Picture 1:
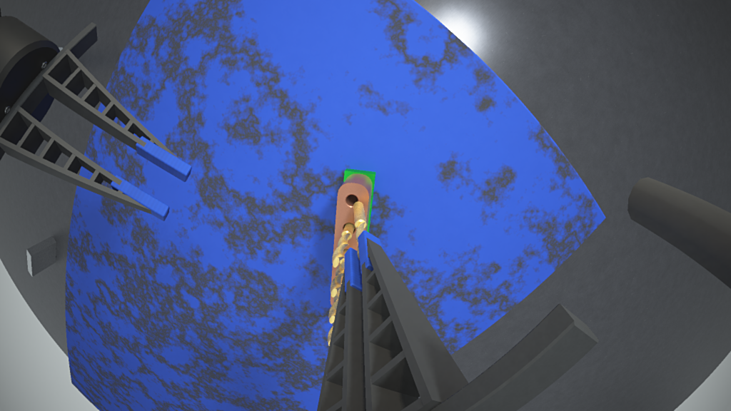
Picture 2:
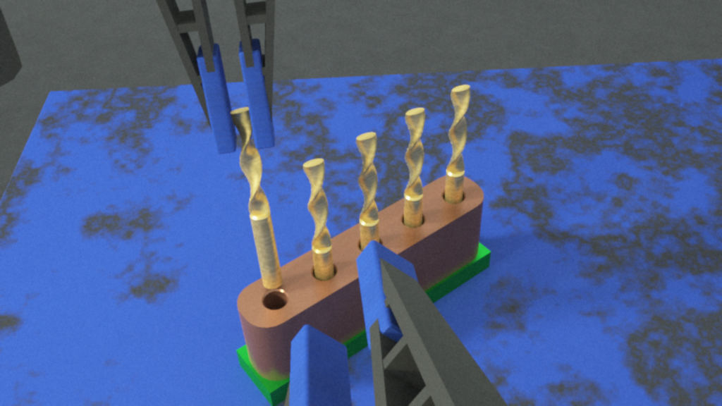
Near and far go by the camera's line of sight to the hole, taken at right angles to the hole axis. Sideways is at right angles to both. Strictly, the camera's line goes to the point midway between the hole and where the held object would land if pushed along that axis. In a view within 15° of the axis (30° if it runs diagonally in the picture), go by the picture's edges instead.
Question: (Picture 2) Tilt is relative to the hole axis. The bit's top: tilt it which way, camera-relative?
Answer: Toward the camera.
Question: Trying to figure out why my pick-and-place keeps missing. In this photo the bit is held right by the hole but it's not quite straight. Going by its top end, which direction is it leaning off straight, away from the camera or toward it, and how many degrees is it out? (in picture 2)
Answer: Away from the camera, 10°
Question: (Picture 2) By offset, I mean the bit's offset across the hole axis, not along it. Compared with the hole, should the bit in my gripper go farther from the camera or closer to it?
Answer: It should go closer to the camera.
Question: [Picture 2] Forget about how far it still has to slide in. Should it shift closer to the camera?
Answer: Yes
